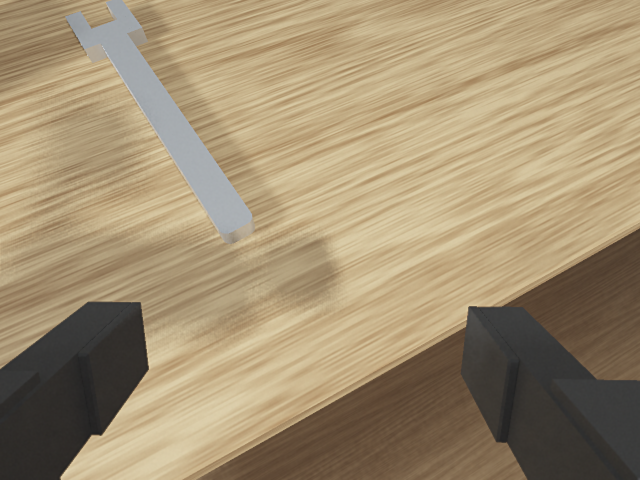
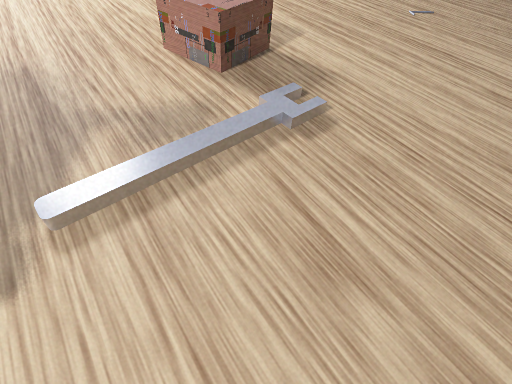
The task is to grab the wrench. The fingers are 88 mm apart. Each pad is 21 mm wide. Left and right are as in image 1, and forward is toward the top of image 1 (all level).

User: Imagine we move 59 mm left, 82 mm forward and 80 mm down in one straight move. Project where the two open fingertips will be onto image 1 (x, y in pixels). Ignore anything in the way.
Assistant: [122, 229] and [285, 230]

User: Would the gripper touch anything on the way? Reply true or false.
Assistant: false
